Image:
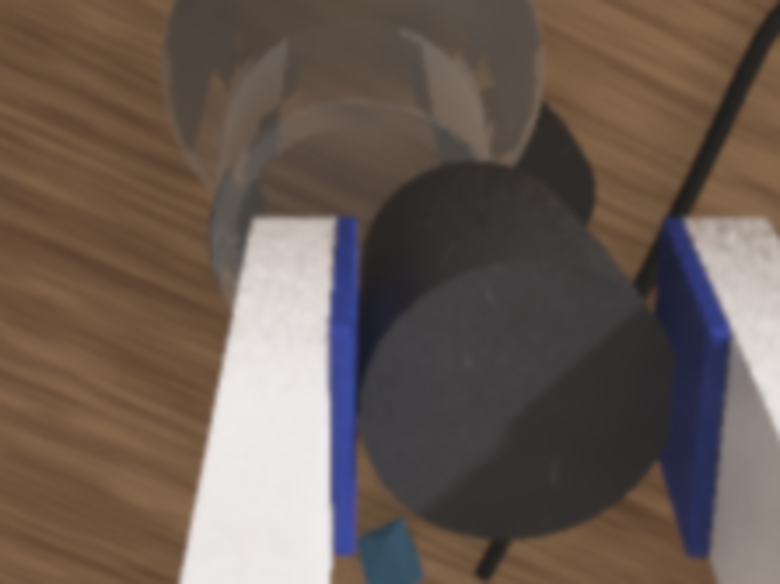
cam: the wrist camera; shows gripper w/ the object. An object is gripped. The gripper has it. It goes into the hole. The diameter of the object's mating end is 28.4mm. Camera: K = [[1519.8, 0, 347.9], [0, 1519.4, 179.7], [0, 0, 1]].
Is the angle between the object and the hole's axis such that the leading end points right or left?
left
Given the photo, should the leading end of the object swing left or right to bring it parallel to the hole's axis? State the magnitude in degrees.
4 degrees right
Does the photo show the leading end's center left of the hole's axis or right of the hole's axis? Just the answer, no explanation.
right
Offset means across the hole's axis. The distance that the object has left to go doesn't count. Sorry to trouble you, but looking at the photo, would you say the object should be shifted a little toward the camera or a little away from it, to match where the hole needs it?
away
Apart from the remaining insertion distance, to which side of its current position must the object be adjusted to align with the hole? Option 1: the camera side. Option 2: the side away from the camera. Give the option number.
2
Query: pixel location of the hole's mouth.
(357, 242)
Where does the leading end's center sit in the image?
(468, 261)
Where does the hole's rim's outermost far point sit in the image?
(370, 349)
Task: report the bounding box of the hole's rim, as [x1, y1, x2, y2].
[235, 127, 480, 349]
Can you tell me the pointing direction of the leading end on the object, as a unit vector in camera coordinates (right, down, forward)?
[-0.08, -0.38, 0.92]
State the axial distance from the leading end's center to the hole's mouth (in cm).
1.07
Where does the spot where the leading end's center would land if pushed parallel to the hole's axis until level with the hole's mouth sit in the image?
(461, 222)
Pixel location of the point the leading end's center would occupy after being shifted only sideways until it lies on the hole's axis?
(359, 282)
